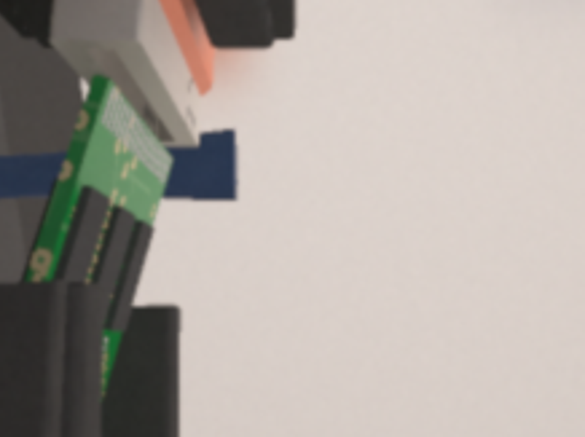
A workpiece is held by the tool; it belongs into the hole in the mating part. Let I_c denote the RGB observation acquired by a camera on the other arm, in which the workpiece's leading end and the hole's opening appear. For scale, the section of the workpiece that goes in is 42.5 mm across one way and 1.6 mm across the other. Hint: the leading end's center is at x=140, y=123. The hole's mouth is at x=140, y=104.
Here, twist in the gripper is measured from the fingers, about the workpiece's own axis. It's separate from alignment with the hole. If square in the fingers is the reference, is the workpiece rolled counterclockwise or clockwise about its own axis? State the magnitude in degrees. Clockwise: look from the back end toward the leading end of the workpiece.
0 degrees
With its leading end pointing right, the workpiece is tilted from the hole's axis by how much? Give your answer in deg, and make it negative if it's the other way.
12
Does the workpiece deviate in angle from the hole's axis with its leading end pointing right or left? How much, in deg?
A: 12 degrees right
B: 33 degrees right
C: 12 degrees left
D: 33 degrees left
A
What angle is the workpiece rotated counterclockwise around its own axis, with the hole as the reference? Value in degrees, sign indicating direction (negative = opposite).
0
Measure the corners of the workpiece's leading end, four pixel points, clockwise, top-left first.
x=93, y=73, x=110, y=77, x=172, y=157, x=161, y=154
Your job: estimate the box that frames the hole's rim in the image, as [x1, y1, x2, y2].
[86, 48, 176, 142]
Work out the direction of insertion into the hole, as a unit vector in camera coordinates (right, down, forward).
[-0.01, -0.96, 0.29]
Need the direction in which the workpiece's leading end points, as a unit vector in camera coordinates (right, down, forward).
[0.20, -0.93, 0.30]
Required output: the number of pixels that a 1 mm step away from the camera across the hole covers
2.0
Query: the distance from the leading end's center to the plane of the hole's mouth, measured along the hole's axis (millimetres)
2.2
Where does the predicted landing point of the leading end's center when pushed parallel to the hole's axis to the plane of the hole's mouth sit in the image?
x=142, y=104
